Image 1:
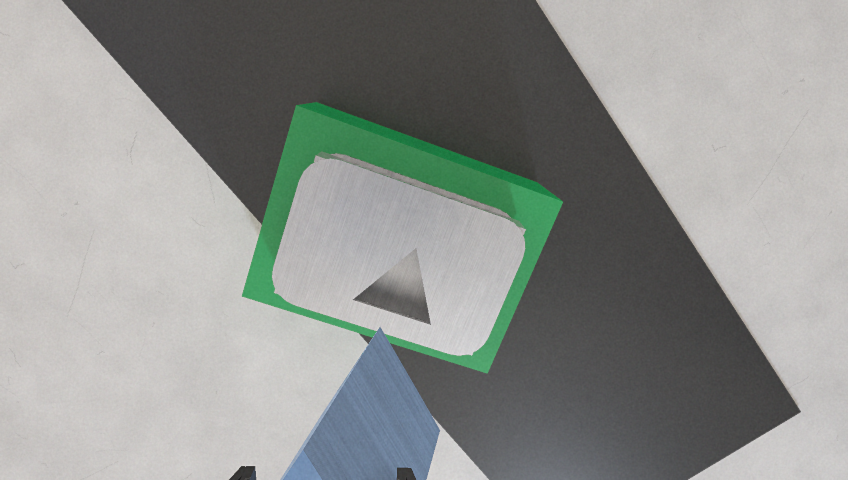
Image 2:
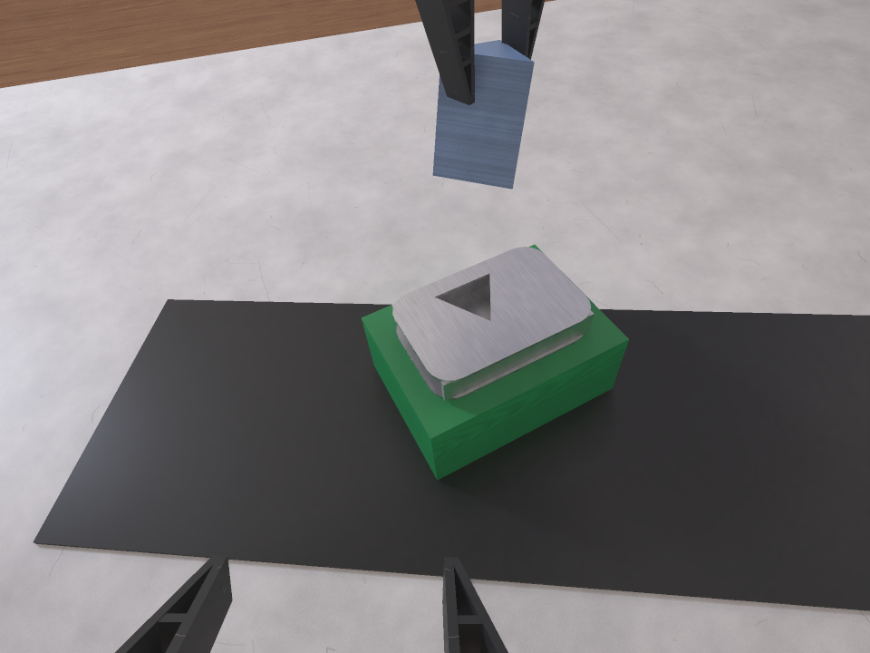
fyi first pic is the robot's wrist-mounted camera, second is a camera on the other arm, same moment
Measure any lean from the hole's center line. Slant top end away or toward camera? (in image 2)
toward
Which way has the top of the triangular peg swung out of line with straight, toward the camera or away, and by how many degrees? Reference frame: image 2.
Away from the camera, 11°
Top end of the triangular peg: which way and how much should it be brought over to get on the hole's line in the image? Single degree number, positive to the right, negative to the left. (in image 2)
-7°
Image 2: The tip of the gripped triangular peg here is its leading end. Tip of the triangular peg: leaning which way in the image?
Left
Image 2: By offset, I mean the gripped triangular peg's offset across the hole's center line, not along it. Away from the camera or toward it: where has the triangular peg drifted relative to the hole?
Away from it
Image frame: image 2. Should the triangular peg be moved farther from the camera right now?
No
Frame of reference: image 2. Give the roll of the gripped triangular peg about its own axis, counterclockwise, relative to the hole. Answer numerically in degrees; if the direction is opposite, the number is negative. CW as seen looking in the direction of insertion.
18
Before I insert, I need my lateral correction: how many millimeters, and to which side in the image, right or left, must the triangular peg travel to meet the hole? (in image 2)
4.0 mm, left
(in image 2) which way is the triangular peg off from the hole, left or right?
right
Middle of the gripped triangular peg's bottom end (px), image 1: [380, 390]
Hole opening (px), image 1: [399, 291]
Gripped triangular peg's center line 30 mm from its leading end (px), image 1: [348, 455]
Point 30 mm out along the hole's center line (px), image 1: [398, 317]
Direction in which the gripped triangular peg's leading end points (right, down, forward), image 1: [0.21, -0.30, 0.93]
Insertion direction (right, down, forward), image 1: [-0.02, -0.28, 0.96]
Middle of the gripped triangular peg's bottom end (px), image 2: [476, 173]
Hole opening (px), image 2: [471, 296]
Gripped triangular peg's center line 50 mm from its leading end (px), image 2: [490, 64]
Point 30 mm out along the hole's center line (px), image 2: [470, 261]
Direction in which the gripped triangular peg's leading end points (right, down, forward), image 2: [-0.07, 0.77, 0.64]
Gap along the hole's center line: 87.6 mm
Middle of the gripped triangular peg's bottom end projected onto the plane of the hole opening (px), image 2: [477, 293]
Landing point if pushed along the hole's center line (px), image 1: [390, 288]
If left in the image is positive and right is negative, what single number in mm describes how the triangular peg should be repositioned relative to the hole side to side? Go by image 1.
-4.5 mm
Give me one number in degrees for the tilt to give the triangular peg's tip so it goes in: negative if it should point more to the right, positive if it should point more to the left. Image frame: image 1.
+13°
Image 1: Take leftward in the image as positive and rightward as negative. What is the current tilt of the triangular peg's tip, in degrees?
-13°
